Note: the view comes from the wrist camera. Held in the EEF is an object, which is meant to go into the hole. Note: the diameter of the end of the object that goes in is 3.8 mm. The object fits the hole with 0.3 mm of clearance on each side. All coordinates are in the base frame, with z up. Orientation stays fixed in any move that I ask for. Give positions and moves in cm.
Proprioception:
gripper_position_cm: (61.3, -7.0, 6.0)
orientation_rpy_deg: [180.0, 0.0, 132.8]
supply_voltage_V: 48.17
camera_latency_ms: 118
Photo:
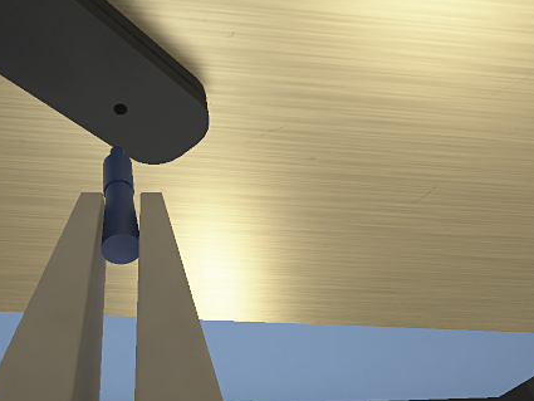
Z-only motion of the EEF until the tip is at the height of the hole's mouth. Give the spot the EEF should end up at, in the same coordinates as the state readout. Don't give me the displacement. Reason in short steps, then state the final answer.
Now at (61.3, -7.0, 6.0)
Move by (0.0, 0.0, -2.1)
x: 61.3 + 0.0 = 61.3
y: -7.0 + 0.0 = -7.0
z: 6.0 - 2.1 = 3.9
Final answer: (61.3, -7.0, 3.9)

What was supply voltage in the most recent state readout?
48.17 V
